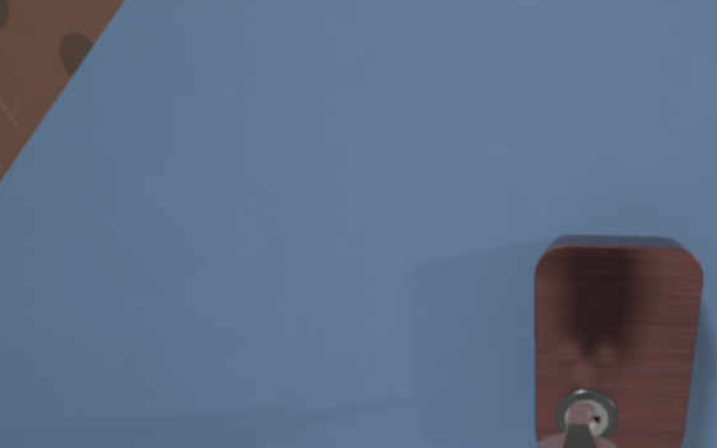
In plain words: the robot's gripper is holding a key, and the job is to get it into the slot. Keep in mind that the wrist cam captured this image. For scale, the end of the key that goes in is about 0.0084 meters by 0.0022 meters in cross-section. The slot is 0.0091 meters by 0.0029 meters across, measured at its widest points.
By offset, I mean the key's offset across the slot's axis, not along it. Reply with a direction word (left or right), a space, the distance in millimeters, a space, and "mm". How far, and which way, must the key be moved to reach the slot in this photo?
right 1 mm
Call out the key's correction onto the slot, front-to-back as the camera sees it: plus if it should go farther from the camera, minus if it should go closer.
+7 mm
